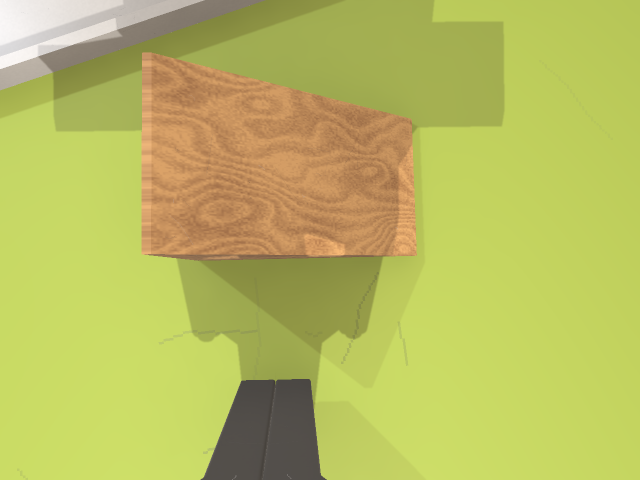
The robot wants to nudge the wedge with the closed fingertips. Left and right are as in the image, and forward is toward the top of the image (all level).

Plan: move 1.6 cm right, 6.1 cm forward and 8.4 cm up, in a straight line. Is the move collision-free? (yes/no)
yes

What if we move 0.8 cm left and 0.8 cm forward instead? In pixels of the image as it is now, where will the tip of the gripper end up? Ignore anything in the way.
(248, 388)

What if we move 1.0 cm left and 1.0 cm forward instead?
(240, 381)

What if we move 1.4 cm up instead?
(272, 432)

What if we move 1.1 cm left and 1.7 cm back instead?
(238, 479)
